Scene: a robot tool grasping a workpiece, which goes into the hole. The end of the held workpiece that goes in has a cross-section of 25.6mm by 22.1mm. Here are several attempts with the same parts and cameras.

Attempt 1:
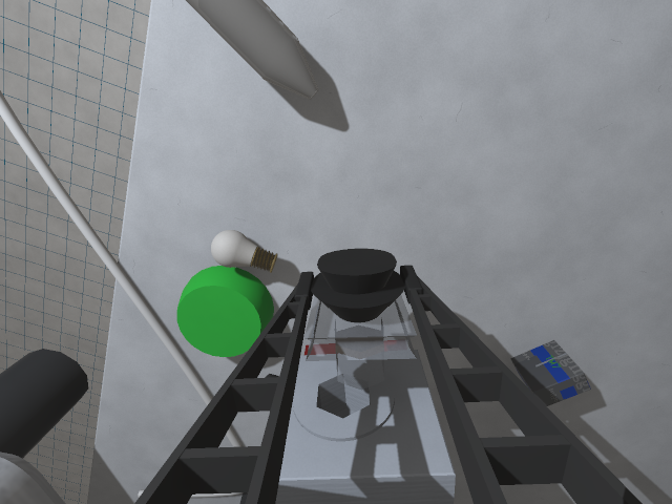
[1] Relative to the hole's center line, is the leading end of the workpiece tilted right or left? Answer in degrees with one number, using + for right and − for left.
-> -2
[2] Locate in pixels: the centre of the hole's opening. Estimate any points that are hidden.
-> (343,394)

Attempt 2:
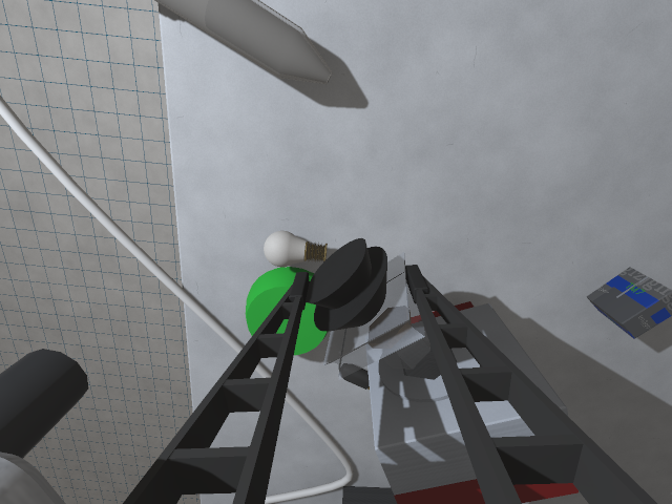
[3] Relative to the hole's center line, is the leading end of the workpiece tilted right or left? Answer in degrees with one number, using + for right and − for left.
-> 21
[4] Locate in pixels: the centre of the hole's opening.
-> (427,358)

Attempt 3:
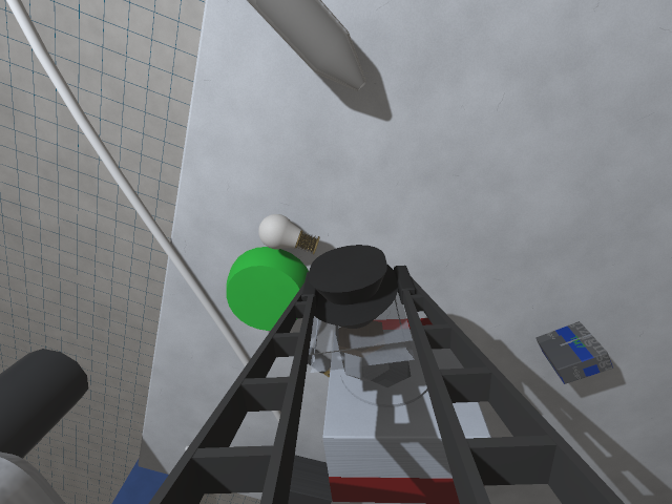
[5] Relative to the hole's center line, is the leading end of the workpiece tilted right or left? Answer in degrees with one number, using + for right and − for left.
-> 6
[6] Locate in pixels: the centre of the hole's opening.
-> (385,366)

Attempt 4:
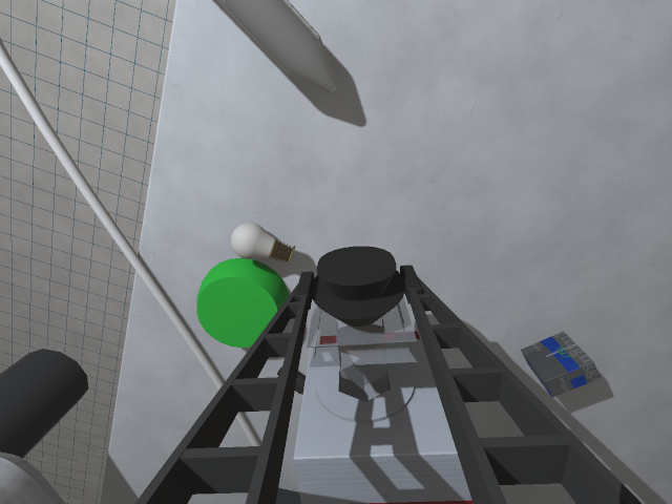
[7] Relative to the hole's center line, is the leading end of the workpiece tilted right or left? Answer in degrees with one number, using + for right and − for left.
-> 0
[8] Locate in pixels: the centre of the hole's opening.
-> (363,379)

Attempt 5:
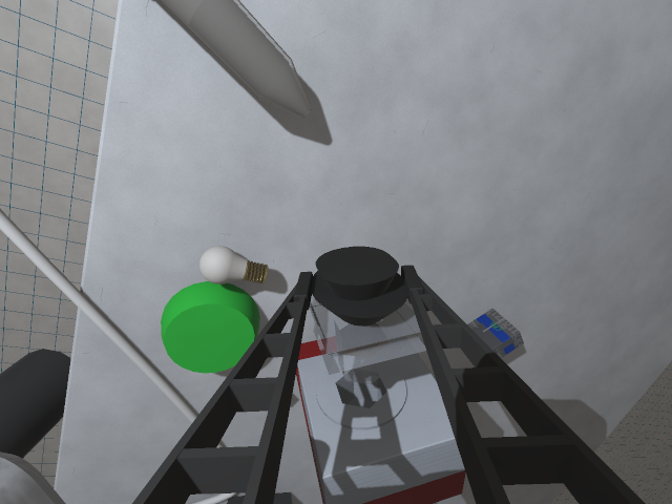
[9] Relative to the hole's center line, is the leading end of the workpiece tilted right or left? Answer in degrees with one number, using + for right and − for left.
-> 2
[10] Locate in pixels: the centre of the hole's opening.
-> (360,387)

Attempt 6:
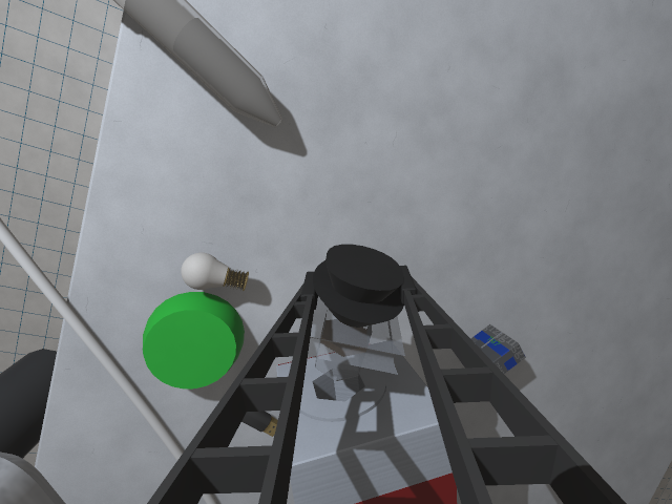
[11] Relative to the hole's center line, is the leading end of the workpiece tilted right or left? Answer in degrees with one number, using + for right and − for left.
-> -18
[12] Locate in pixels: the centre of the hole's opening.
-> (338,383)
